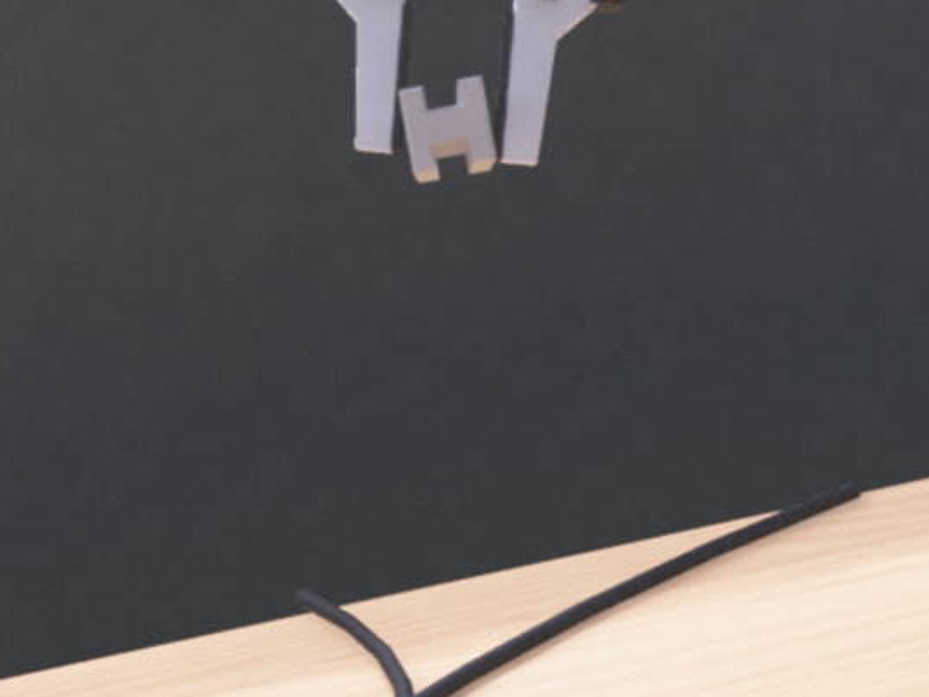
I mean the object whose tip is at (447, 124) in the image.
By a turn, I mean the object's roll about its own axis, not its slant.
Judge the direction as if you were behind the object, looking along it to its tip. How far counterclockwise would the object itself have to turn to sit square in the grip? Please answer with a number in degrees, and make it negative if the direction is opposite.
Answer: 15

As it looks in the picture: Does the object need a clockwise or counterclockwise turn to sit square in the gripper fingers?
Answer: clockwise
